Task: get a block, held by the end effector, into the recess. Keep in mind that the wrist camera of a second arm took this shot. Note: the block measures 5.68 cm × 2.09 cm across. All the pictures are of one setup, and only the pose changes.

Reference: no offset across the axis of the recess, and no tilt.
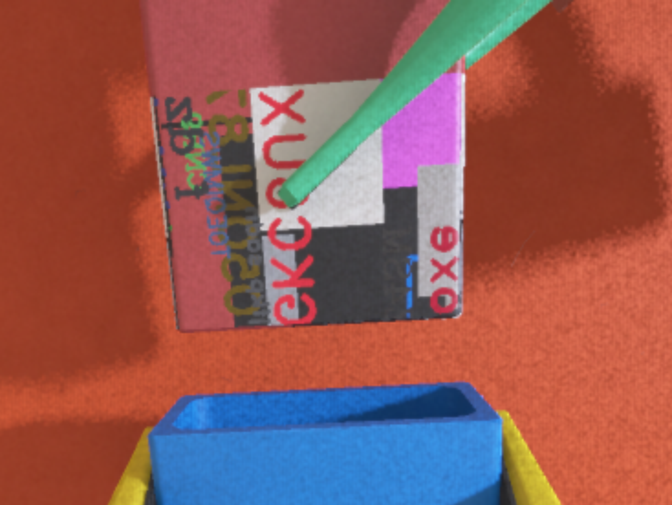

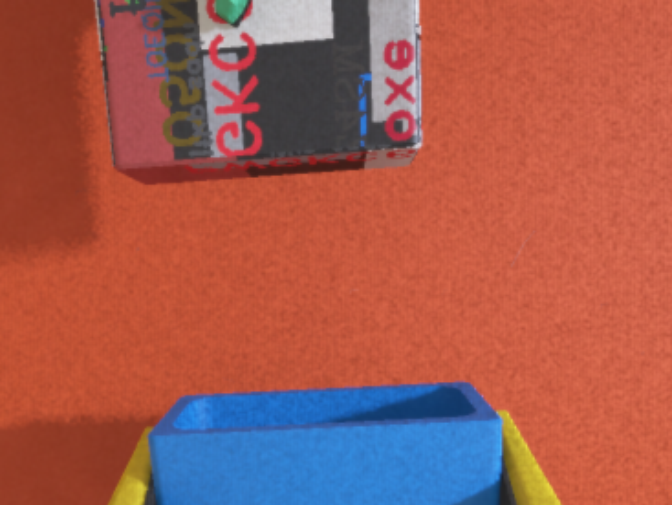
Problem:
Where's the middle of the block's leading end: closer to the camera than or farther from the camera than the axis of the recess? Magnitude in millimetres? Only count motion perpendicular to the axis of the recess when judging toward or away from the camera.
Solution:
2 mm closer

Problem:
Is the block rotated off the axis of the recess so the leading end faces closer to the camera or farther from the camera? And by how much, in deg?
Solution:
5° closer
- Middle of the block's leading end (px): [270, 167]
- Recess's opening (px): [322, 406]
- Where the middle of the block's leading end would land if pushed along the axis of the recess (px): [286, 410]

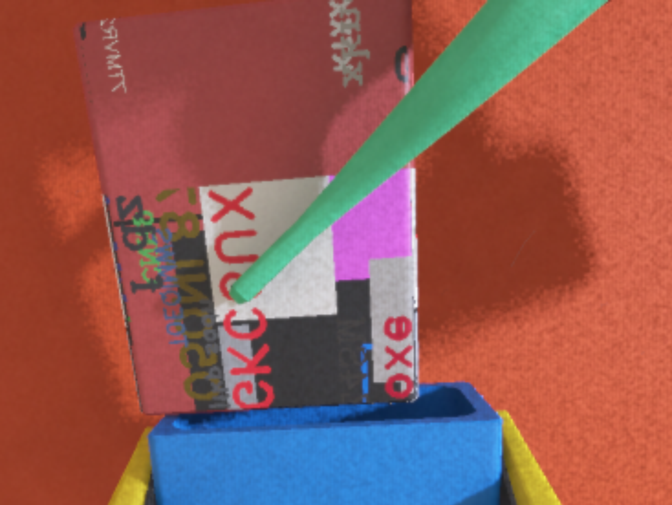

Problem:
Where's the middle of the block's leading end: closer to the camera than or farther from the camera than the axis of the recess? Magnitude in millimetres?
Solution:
2 mm closer

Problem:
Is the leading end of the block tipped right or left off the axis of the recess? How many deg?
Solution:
1° right

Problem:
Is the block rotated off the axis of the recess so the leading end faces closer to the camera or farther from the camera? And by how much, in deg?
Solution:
4° farther
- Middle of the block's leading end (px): [281, 393]
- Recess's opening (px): [322, 406]
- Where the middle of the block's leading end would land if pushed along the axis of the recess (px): [282, 411]

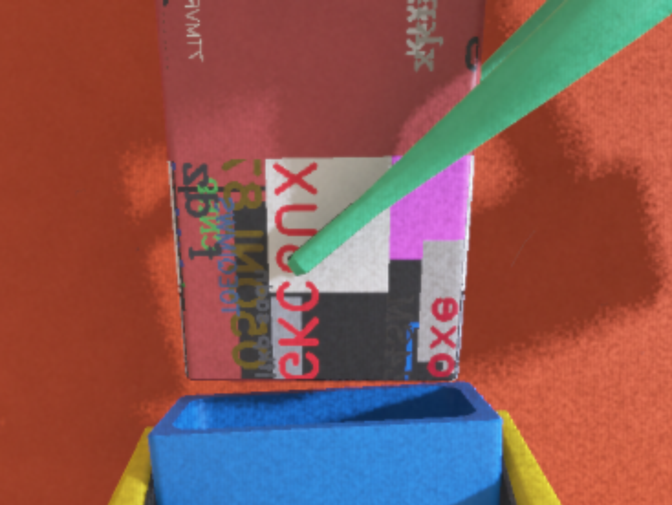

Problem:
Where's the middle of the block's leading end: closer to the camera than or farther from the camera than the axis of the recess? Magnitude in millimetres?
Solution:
3 mm farther

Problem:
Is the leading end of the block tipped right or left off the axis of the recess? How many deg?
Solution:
3° left

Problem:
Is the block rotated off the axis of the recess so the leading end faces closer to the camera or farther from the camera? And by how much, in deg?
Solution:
5° farther
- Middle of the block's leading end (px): [321, 368]
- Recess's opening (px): [322, 406]
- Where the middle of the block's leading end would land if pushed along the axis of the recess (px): [323, 402]

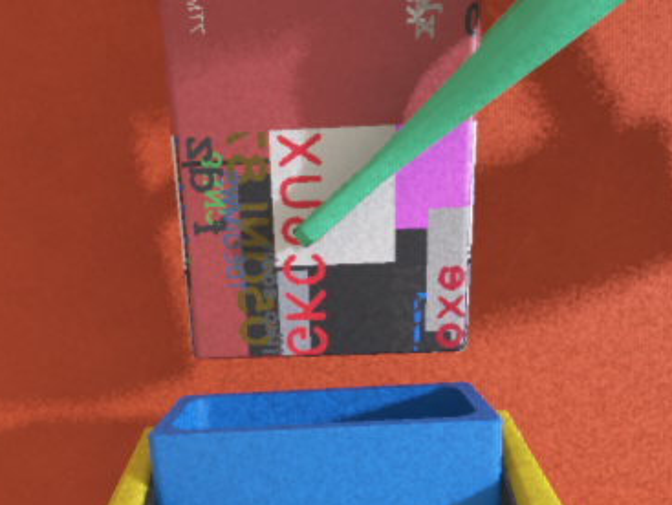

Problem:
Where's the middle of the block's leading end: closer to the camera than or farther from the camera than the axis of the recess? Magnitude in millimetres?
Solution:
4 mm farther

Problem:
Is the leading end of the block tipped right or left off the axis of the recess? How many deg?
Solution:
1° left

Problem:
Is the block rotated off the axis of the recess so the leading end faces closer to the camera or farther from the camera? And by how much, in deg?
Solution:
3° farther
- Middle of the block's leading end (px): [328, 345]
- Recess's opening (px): [322, 406]
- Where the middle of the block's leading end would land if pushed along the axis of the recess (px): [330, 400]

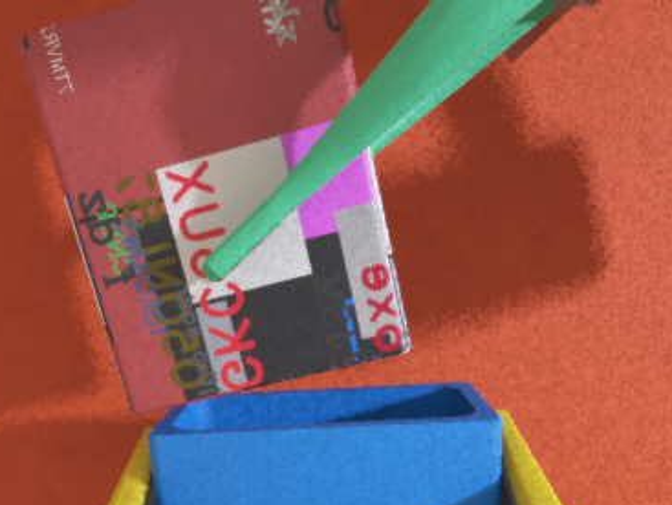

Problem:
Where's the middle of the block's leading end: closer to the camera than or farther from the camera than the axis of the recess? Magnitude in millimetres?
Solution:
5 mm closer

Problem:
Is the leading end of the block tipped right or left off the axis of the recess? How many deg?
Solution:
10° right

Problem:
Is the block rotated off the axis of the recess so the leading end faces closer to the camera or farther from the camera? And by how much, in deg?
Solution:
4° closer
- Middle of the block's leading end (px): [272, 376]
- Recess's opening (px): [322, 406]
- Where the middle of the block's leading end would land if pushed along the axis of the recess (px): [275, 415]

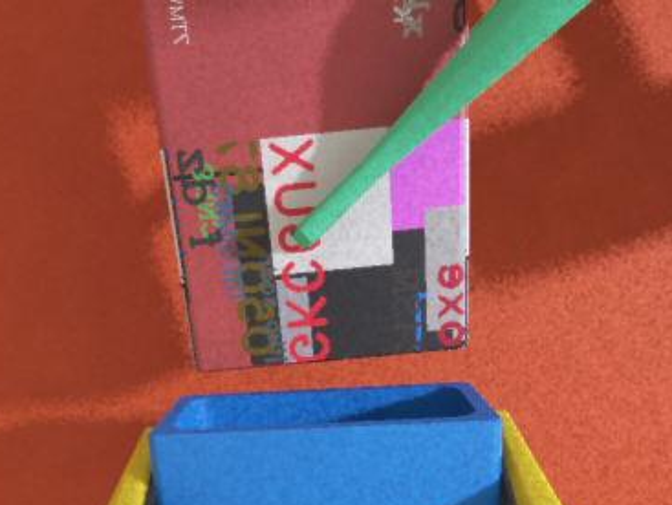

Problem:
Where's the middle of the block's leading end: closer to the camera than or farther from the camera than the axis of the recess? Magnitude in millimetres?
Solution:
4 mm farther

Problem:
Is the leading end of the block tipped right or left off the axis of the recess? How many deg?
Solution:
2° right

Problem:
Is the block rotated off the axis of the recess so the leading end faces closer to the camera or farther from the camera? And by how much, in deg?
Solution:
5° farther
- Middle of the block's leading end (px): [328, 348]
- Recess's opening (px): [322, 406]
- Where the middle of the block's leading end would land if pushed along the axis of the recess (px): [331, 401]
